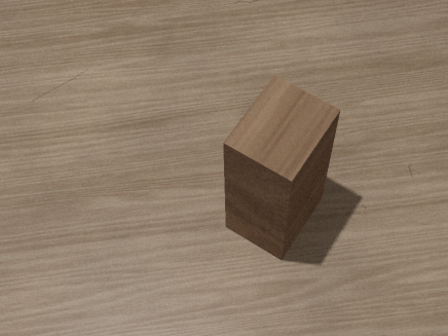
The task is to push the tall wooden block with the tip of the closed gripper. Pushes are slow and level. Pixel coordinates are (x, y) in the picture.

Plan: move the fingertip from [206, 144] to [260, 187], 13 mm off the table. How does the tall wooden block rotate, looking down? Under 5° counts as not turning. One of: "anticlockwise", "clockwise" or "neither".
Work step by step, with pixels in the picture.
In the picture, it goes mostly right.
The center of mass is at [278, 173]. Projected to the push's height, it's at [275, 200].
The push's line passes through the center of mass.
Pushing right, through the center of mass, slides it with almost no turn.
Answer: neither
